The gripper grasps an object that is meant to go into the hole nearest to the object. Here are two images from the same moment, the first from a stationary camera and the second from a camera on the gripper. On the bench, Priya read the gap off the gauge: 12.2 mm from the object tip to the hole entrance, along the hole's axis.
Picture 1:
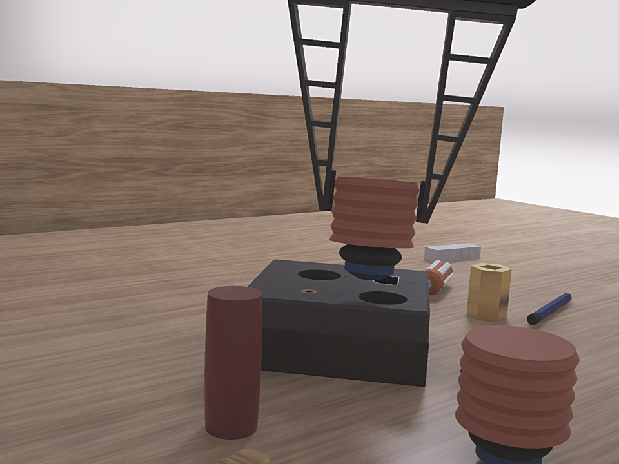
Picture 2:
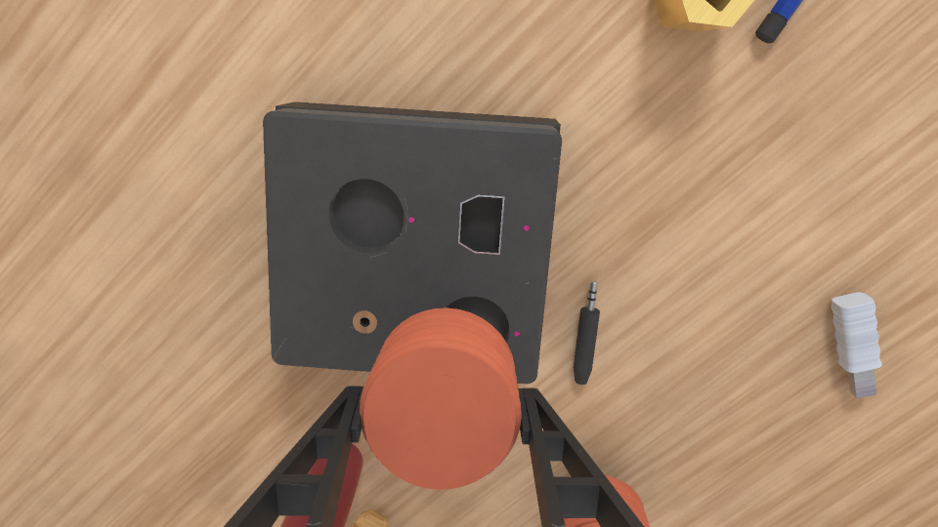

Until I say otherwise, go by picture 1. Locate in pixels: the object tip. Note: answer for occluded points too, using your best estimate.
[368, 278]
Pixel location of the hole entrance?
[382, 297]
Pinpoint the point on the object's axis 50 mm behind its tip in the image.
[376, 192]
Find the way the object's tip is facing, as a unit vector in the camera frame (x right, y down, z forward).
[-0.08, 0.99, 0.07]
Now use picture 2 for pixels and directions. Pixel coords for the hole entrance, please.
[473, 330]
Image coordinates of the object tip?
[448, 355]
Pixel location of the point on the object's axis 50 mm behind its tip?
[440, 410]
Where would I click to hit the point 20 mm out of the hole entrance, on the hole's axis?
[471, 352]
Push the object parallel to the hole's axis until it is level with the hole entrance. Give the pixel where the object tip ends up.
[450, 342]
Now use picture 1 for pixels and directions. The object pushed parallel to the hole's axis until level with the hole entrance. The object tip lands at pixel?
[366, 299]
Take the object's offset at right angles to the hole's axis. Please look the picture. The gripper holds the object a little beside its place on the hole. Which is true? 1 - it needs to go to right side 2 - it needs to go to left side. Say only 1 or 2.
1
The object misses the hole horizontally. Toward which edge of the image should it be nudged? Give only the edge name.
right
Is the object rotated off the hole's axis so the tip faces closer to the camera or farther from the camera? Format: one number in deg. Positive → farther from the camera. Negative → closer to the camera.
-7
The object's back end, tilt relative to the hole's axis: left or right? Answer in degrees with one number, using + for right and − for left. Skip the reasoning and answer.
+1
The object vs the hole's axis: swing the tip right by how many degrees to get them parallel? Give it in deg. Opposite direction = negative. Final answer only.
+1
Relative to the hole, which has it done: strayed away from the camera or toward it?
toward
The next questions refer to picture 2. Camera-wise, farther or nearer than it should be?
Farther
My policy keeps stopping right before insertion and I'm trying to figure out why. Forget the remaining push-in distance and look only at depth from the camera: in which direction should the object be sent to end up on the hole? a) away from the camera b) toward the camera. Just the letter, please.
b
